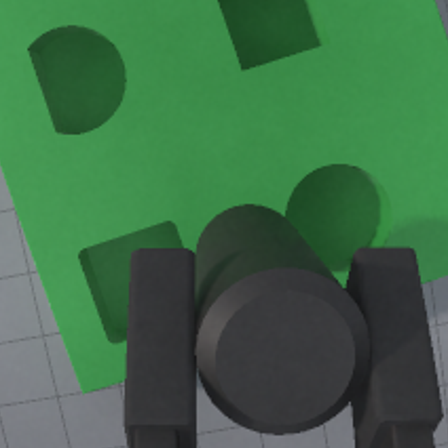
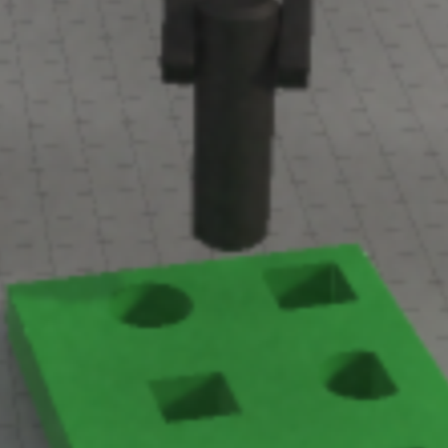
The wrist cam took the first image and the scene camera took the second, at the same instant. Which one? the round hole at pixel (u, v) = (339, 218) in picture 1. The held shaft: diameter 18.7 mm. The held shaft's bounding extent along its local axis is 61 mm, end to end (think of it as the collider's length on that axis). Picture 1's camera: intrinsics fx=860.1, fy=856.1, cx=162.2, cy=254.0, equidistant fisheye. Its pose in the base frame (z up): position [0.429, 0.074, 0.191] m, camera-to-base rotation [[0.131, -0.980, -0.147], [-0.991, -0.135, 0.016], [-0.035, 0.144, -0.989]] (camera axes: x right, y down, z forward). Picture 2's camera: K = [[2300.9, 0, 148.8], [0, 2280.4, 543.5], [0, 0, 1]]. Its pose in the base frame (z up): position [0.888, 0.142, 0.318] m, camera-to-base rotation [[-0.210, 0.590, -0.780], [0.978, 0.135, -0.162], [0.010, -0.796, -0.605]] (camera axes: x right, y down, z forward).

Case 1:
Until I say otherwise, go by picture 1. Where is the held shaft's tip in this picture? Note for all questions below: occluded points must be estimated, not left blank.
(248, 256)
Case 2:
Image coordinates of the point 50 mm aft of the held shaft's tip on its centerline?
(275, 330)
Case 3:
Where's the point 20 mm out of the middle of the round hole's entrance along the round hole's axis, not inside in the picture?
(358, 230)
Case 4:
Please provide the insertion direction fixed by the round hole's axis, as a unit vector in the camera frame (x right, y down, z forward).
[0.04, -0.14, 0.99]
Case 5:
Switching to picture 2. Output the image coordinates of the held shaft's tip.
(229, 237)
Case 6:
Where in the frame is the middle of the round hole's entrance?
(149, 304)
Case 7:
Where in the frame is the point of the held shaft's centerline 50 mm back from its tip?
(236, 43)
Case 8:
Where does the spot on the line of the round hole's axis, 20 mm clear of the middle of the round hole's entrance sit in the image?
(150, 233)
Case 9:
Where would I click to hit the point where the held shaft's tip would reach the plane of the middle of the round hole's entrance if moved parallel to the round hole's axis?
(227, 298)
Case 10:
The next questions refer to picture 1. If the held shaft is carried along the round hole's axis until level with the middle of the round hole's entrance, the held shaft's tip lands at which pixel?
(243, 243)
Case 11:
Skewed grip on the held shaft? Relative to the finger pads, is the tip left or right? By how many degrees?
0 degrees
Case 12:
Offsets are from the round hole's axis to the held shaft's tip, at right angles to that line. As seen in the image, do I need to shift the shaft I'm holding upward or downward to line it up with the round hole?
upward
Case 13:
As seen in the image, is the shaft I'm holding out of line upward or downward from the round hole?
downward
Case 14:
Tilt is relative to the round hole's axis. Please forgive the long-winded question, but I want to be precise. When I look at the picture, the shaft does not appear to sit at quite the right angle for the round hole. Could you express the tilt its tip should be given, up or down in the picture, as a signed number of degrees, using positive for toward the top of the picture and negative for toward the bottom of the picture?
-2°
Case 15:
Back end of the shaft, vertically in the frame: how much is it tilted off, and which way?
2°, down
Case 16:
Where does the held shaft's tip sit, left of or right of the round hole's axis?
left
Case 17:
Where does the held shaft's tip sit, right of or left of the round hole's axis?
left
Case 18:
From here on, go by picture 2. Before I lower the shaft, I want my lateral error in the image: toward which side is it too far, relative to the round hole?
The right.
